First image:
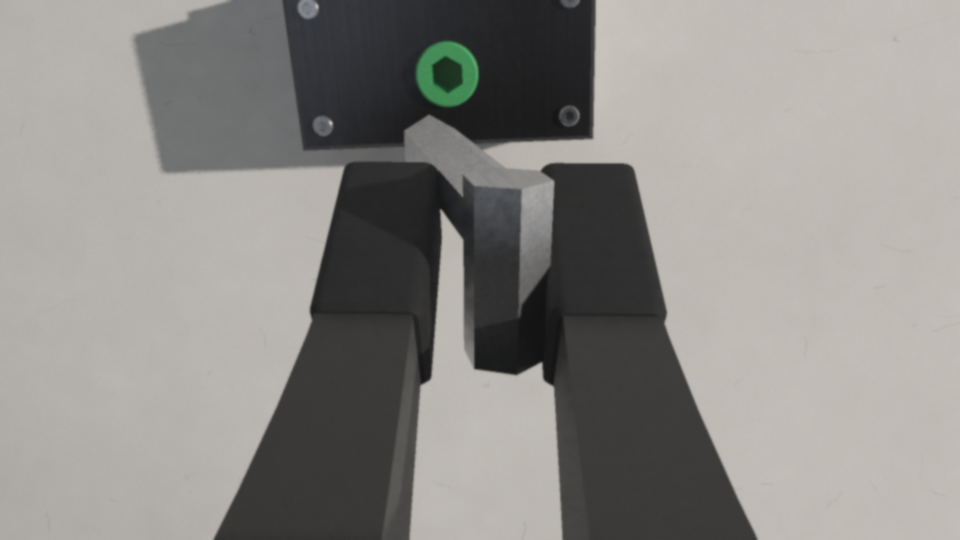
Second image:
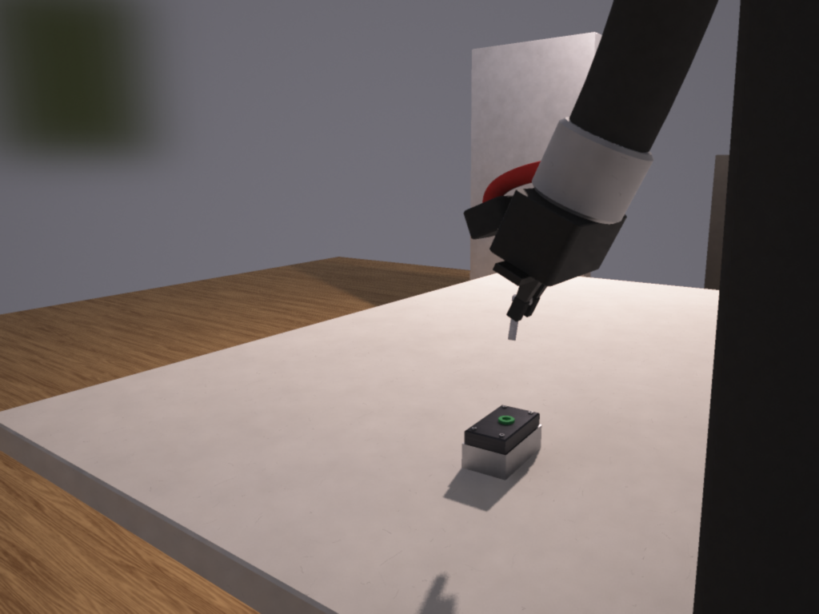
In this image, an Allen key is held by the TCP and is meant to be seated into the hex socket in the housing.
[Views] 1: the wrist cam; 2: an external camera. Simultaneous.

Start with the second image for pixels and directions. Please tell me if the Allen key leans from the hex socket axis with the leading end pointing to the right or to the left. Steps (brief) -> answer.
Leading end at (511, 340)
10 mm back along its center line: (513, 327)
If it were straight, that would be at (511, 327)
The difference has a component of 1.6 px to the right
At about 1.33 px/mm, that's 1.6 / 1.33 = 1.2 mm
Its back end leans asin(1.2 / 10) = 7° that way, so its leading end points to the left
Answer: left

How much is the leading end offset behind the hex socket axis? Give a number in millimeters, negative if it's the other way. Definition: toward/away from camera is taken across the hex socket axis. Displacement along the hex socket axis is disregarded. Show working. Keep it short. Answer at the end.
Leading end at (511, 340), hex socket at (506, 418)
Gap along the axis ≈ 63.8 mm
Pushed straight in, it lands at (509, 418)
Its miss has a component of 0.3 px away from the viewer
Scale that way ≈ 0.49 px/mm
Offset = 0.3 / 0.49 = 0.6 mm
Answer: 0.6

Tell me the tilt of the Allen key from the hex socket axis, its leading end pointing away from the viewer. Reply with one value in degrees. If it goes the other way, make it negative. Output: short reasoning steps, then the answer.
If it were straight, the Allen key would be seen about 74° from end-on
It's seen about 88° from end-on
Its back end leans 88 - 74 = 14° away from the viewer, so its leading end points toward the viewer
Answer: -14

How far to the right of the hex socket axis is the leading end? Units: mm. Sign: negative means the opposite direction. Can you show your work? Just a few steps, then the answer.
Leading end at (511, 340), hex socket at (506, 418)
Gap along the axis ≈ 63.8 mm
Pushed straight in, it lands at (509, 418)
Its miss has a component of 3.4 px to the right
Scale that way ≈ 1.29 px/mm
Offset = 3.4 / 1.29 = 2.6 mm
Answer: 2.6

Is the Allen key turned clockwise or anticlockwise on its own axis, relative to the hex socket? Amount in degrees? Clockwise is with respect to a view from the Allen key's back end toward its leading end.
clockwise, 3°

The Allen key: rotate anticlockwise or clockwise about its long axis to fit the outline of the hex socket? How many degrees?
anticlockwise, 3°
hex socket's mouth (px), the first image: (446, 75)
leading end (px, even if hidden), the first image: (429, 143)
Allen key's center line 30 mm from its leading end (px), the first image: (499, 215)
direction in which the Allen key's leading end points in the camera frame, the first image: [-0.25, -0.35, 0.90]
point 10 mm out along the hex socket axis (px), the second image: (506, 406)
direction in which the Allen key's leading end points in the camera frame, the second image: [-0.15, 0.99, 0.00]
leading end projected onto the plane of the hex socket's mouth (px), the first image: (455, 85)
